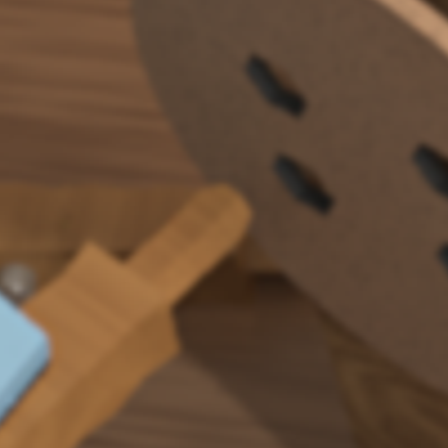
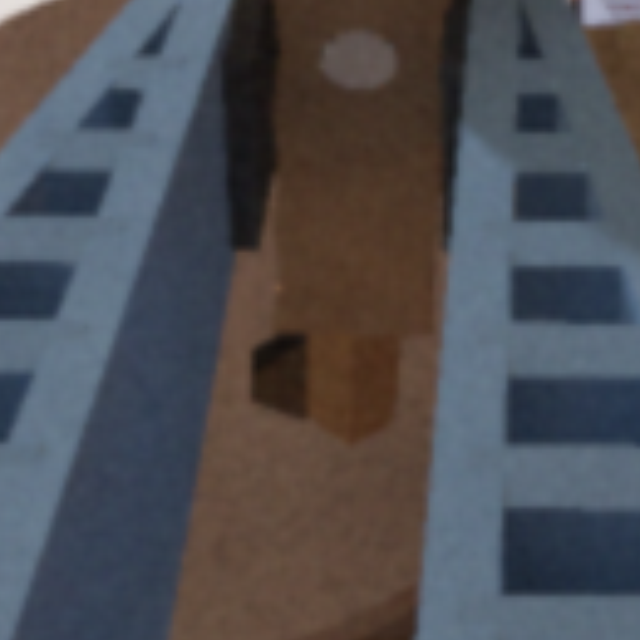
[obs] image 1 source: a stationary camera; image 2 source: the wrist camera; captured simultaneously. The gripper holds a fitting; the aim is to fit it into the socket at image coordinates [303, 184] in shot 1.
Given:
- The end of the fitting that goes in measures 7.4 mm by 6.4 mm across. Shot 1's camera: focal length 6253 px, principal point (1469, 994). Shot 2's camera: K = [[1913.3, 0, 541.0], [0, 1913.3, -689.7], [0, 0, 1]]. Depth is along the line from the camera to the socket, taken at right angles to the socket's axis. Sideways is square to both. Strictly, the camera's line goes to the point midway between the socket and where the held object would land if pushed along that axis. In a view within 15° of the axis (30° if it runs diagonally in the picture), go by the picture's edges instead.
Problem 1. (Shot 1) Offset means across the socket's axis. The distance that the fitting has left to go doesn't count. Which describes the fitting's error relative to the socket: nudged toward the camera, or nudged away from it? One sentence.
It's nudged away from the camera.
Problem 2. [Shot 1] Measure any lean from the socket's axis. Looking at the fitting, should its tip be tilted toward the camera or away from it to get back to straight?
away
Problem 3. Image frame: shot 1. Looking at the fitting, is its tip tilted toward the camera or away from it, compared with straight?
toward
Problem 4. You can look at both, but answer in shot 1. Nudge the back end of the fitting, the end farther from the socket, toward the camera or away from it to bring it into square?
Toward the camera
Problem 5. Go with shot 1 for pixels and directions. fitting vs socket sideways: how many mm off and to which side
4.0 mm, left
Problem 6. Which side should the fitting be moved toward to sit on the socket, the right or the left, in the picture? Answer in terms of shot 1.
right
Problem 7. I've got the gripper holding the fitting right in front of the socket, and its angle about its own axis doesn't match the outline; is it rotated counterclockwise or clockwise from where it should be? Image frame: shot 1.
It's rotated 8° clockwise from where it should be.
